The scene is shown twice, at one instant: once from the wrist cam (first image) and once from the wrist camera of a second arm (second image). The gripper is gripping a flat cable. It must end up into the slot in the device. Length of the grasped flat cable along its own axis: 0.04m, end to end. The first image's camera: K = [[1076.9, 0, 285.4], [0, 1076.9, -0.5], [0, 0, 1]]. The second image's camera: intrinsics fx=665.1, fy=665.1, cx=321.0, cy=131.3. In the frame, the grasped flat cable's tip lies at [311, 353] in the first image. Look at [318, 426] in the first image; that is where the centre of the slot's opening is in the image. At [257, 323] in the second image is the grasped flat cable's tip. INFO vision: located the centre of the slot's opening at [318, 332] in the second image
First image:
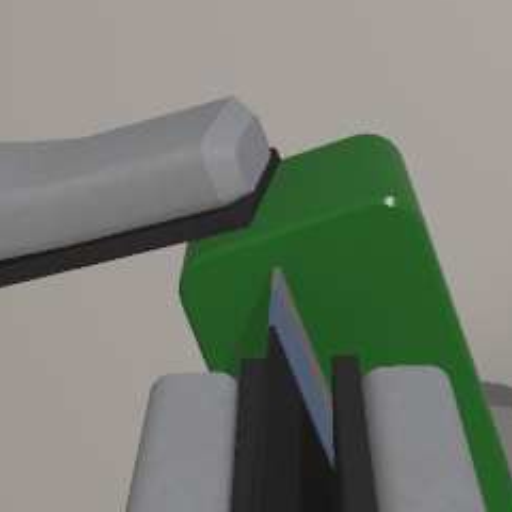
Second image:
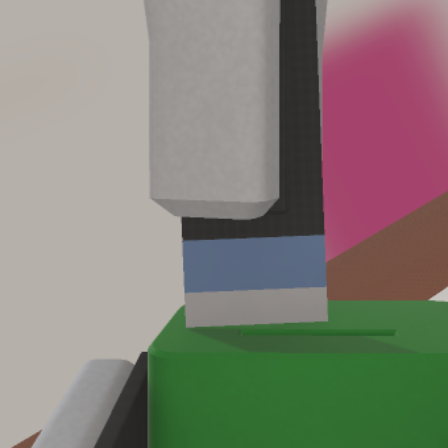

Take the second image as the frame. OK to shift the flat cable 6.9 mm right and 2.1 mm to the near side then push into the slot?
Not yet. Tilt the flat cable's back end 2 degrees right, pivoting on its tip. Then make that move, and guide it straight in.
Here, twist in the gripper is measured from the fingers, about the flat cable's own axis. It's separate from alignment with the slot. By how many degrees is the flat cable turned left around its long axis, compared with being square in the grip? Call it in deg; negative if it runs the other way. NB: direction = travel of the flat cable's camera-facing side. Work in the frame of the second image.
-19
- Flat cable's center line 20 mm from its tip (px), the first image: [309, 506]
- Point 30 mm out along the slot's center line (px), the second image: [318, 66]
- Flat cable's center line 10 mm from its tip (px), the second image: [253, 237]
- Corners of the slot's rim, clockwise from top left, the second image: [241, 329], [394, 330], [396, 334], [239, 334]
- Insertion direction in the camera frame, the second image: [0.00, 1.00, 0.01]
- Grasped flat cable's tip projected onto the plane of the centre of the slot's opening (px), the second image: [257, 327]
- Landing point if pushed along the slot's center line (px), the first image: [310, 350]
